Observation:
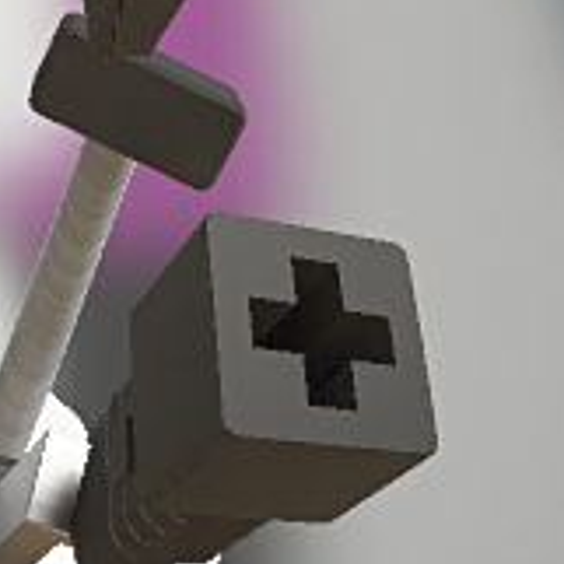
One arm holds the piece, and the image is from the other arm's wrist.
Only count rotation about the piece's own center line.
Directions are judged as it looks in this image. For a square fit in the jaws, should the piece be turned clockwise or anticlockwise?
Clockwise
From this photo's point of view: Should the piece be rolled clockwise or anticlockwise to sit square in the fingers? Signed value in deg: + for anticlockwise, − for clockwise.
-14
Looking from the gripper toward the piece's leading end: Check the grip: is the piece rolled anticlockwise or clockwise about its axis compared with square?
Clockwise
